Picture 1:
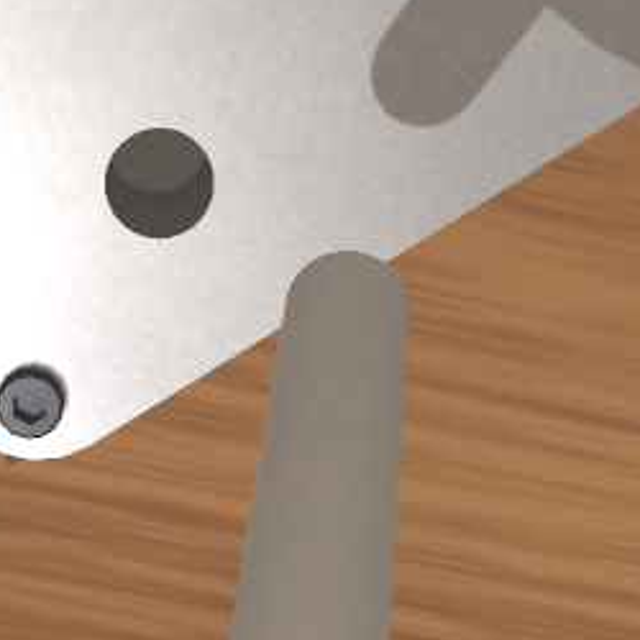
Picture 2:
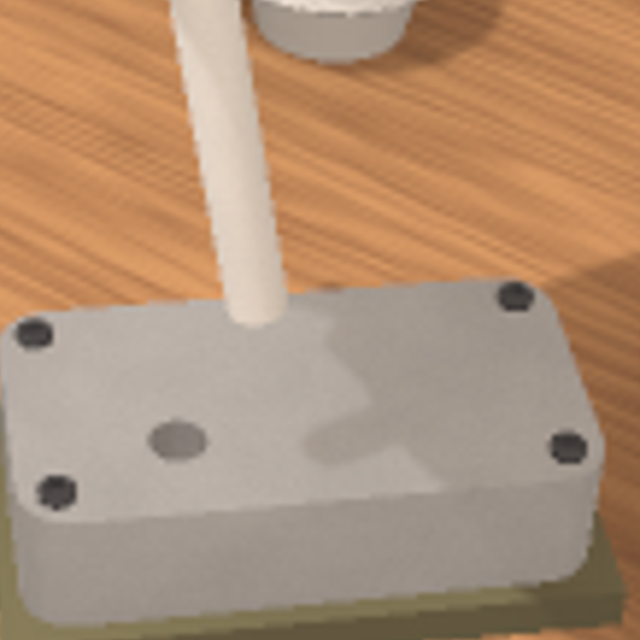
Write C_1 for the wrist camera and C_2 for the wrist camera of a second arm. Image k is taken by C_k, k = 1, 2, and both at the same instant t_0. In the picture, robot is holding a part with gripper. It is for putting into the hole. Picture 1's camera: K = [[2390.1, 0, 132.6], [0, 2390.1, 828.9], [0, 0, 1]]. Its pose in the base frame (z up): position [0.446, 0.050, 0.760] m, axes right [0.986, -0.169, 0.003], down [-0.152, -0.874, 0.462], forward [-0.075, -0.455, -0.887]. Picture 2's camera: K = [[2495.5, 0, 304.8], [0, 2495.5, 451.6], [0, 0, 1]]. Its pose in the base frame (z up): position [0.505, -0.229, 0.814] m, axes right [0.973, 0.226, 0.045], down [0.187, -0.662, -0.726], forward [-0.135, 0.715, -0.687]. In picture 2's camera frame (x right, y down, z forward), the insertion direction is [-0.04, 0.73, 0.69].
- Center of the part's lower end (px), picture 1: (346,310)
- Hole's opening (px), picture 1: (159,183)
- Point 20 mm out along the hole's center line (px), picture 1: (163,250)
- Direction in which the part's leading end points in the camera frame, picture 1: [0.12, -0.56, 0.82]
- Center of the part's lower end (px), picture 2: (257,304)
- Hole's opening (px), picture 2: (177,440)
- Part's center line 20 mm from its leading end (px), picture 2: (236,185)
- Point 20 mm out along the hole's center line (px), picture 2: (179,329)
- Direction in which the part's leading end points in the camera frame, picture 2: [0.11, 0.68, 0.73]
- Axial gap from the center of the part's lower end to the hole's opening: 29.6 mm
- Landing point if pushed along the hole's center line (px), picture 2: (250,472)
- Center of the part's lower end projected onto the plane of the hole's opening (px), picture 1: (313,203)

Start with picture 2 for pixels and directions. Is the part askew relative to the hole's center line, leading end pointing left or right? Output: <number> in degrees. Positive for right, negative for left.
+9

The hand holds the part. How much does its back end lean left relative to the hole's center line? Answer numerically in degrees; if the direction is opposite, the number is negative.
+9

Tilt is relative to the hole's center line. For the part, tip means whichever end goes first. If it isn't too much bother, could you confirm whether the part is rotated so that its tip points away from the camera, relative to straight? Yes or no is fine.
Yes

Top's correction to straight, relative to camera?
4° away from the camera.

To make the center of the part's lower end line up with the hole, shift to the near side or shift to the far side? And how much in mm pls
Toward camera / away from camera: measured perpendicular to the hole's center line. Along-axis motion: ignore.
5.9 mm to the far side

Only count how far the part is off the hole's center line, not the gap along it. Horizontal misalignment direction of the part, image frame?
right

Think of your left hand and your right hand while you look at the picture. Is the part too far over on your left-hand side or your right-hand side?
It's too far over on the right-hand side.

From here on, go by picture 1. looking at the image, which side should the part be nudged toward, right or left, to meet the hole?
left

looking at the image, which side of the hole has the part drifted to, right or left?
right
